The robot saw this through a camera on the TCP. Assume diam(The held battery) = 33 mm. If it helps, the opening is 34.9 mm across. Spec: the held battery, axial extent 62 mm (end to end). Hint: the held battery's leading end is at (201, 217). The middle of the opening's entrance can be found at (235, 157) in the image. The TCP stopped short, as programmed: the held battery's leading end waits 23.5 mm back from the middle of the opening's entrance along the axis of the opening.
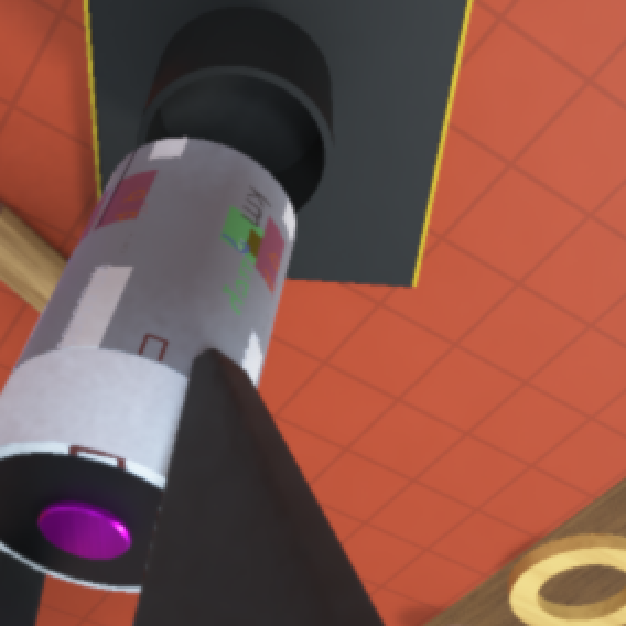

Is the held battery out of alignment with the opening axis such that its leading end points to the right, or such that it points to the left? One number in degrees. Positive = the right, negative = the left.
7

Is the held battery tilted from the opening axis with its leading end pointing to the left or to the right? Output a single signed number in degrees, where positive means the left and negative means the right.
-7

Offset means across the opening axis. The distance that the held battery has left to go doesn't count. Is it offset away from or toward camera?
Toward

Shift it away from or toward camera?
Away

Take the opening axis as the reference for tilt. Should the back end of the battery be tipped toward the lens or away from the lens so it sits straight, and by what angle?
Toward the lens, 7°

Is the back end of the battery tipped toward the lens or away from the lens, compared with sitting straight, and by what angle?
Away from the lens, 7°

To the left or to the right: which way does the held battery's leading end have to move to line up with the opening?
Right

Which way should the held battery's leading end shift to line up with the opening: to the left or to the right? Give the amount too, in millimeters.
4.4 mm right
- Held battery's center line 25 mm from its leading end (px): (163, 320)
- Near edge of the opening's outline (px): (248, 75)
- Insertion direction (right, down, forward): [0.00, -0.62, 0.79]
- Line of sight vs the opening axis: 31°
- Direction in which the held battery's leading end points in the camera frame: [0.14, -0.68, 0.72]
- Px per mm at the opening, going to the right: 5.2
